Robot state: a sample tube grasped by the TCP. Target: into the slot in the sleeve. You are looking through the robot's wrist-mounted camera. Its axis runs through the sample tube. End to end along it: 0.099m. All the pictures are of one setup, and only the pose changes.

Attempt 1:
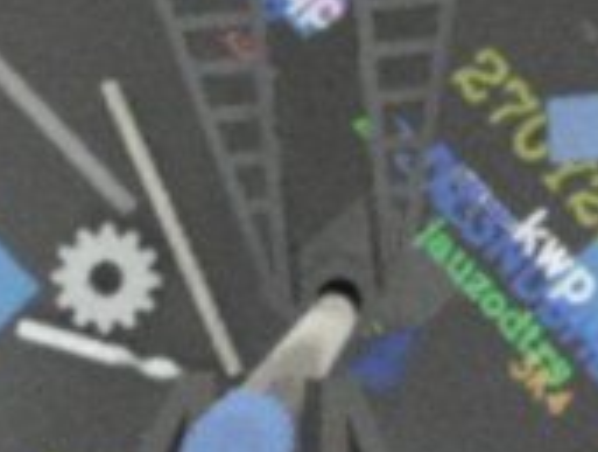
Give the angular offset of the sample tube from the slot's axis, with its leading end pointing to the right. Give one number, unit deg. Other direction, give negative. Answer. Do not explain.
7
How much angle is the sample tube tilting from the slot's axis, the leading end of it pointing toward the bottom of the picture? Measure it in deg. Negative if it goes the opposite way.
-1
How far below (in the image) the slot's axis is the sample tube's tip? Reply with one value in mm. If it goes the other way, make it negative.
0.4
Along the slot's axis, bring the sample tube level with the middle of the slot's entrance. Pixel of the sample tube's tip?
(332, 303)
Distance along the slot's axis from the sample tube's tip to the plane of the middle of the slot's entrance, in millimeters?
Unclear when looking along the axis: probably 8 to 33 mm. A look from the side would settle it.

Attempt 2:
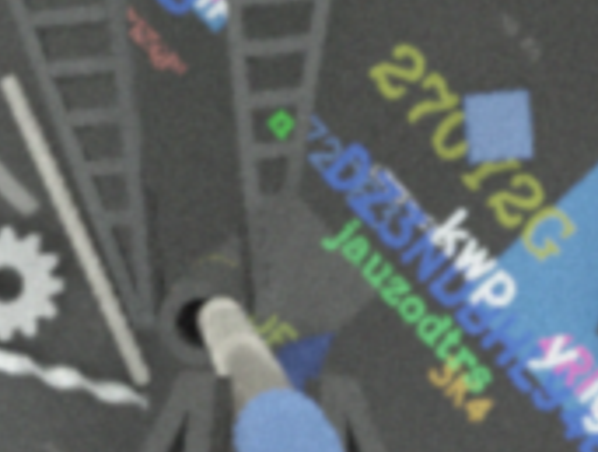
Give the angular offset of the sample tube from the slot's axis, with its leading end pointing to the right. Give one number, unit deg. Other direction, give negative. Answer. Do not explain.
-7
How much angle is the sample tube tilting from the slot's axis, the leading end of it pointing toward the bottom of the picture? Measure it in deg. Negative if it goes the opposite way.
0
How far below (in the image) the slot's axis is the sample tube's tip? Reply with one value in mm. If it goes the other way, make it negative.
-0.8
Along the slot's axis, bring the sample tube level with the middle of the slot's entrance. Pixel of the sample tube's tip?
(221, 319)
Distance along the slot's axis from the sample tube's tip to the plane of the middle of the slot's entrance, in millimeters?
Unclear when looking along the axis: probably 0 to 12 mm. A look from the side would settle it.

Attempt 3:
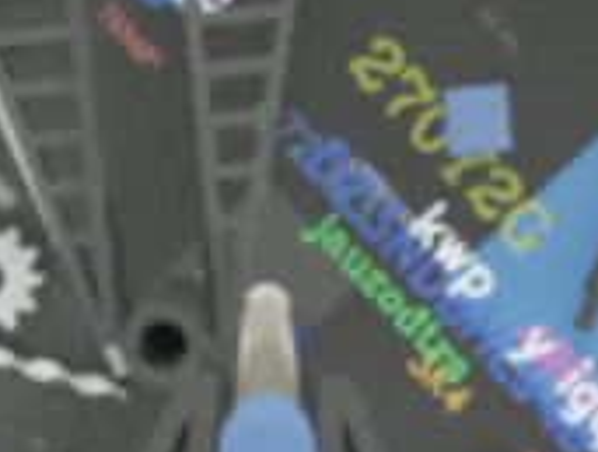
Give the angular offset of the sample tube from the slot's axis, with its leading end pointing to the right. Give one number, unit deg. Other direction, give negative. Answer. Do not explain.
0
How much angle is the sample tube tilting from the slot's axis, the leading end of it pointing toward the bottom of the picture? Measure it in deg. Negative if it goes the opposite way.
-1
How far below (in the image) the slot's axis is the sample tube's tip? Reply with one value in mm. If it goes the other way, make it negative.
-8.1
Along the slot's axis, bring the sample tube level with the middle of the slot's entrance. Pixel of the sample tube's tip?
(266, 303)
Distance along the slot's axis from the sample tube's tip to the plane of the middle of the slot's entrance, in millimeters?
Unclear when looking along the axis: probably 0 to 13 mm. A look from the side would settle it.

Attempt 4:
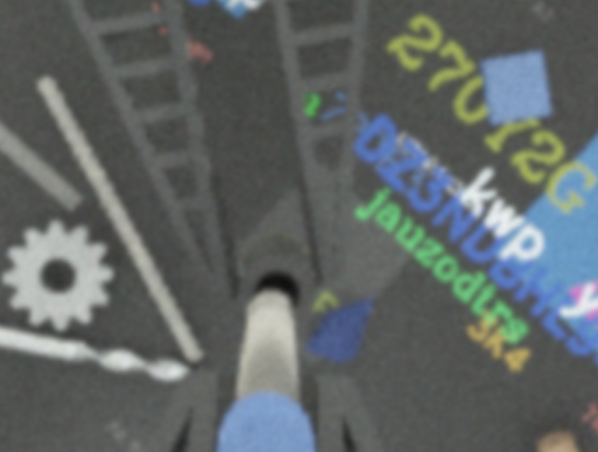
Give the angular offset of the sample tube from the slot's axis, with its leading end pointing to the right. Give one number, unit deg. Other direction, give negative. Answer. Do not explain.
0
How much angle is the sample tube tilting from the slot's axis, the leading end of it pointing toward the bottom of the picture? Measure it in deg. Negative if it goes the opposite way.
0
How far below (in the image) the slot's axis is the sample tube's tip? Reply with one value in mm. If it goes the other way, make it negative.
0.4
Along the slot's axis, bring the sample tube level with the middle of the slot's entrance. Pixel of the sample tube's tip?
(271, 296)
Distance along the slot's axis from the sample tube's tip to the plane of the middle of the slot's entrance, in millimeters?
Unclear when looking along the axis: probably 8 to 32 mm. A look from the side would settle it.

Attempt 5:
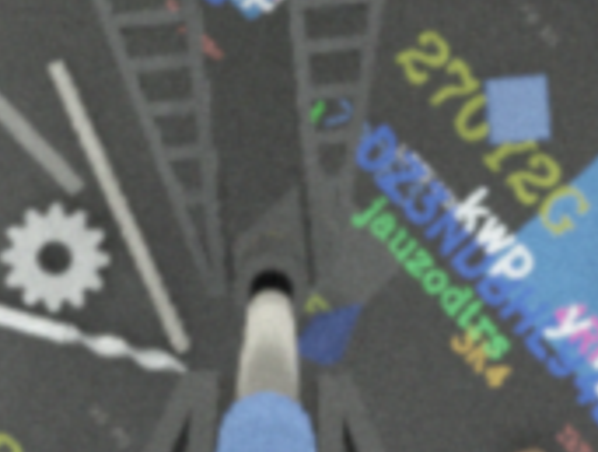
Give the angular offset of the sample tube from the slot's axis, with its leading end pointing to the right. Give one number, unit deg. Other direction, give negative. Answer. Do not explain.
0
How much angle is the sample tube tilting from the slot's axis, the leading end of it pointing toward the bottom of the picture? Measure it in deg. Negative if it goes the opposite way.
0
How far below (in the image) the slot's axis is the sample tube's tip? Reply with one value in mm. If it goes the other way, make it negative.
0.0
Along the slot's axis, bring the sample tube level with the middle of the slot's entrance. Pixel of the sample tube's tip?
(271, 291)
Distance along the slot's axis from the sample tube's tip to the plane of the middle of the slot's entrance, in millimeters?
Unclear when looking along the axis: probably 15 to 41 mm. A look from the side would settle it.

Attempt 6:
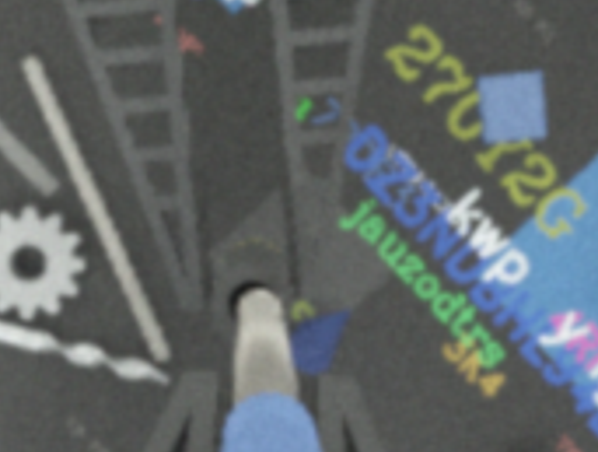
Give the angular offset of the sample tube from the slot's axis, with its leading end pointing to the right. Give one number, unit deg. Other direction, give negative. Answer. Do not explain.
-1
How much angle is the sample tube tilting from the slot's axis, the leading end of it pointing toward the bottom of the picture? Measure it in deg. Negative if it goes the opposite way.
0
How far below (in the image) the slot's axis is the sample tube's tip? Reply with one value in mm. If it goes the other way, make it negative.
0.0
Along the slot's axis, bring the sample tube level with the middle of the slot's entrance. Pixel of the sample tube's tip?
(260, 305)
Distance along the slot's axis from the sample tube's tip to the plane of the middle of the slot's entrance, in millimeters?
Unclear when looking along the axis: probably 0 to 19 mm. A look from the side would settle it.
